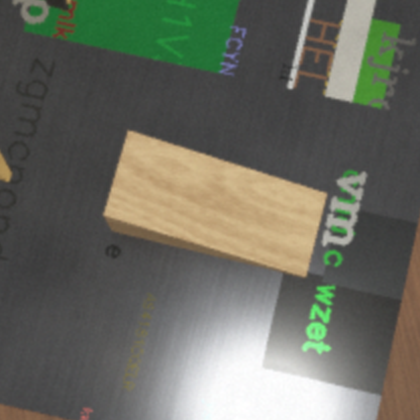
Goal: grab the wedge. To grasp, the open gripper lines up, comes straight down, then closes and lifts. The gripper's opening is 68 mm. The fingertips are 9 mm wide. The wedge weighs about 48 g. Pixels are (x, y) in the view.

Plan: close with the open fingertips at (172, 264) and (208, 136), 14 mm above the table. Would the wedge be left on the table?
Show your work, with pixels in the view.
Way in: clear.
The fingers overlap it by 9 mm from their tips.
Width at the pads: 44 mm
Once gripped, the pads press on it head-on.
Weight: about 48 g
Center of mass: (191, 201), 1 mm horizontally from the middle of where it's gripped
The pads can hold that.
Answer: No
